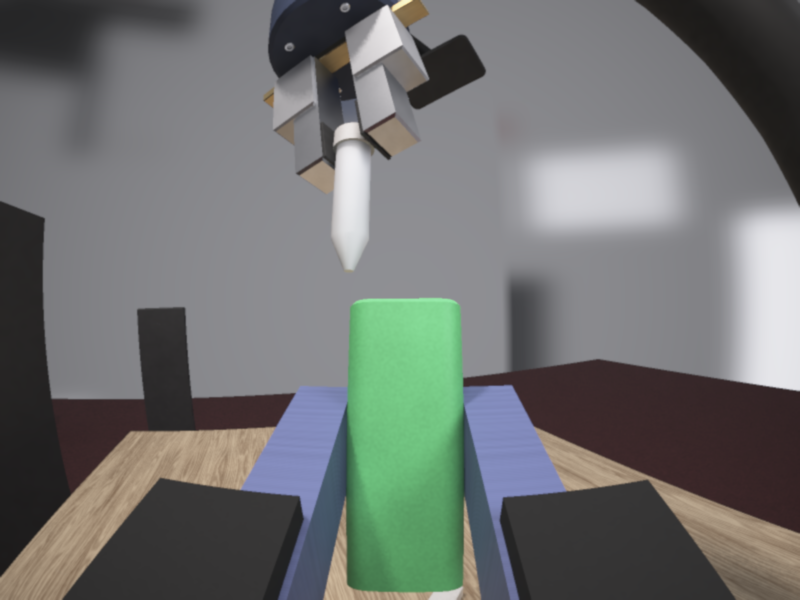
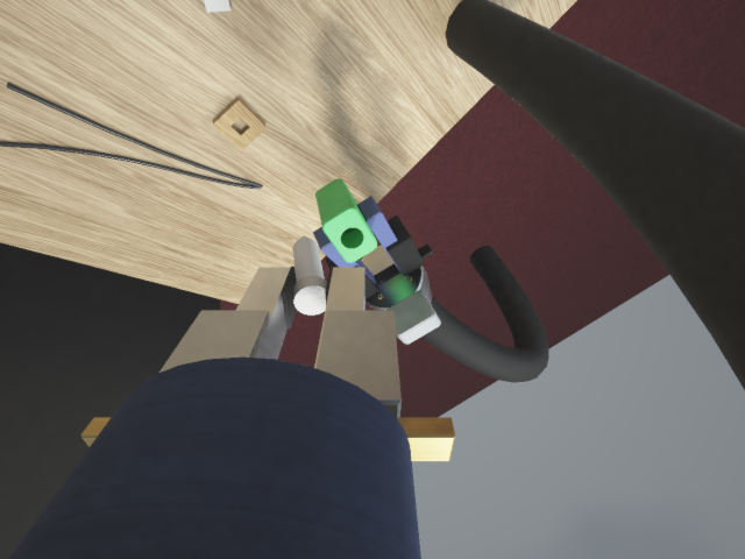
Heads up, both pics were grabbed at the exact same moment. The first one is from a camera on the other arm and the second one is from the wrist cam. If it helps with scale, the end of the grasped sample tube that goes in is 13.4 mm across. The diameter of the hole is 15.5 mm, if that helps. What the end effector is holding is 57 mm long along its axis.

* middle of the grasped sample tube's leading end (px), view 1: (348, 271)
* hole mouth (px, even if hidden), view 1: (406, 317)
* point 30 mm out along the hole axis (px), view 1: (406, 215)
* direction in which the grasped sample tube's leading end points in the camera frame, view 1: [0.01, 0.97, -0.26]
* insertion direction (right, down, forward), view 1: [0.00, 0.95, -0.31]
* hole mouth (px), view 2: (352, 238)
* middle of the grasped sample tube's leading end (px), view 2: (304, 238)
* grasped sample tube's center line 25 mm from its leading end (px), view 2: (307, 261)
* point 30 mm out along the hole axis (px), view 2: (360, 260)
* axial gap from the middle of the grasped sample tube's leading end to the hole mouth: 24 mm
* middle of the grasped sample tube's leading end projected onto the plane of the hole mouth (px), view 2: (302, 221)
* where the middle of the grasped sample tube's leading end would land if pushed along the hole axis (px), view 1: (345, 340)
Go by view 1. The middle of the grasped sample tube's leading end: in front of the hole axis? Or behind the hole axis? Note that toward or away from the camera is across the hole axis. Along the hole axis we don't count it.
behind
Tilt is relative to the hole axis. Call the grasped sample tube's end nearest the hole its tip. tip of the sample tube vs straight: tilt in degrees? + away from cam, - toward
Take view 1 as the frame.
+3°
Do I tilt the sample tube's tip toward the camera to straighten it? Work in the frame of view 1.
Yes.
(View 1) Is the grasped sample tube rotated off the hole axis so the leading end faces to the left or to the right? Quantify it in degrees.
right, 1°
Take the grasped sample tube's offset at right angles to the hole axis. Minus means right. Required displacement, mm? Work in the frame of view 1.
-17 mm
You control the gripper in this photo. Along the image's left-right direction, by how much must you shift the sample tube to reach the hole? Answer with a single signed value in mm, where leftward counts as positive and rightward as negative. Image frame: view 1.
-17 mm
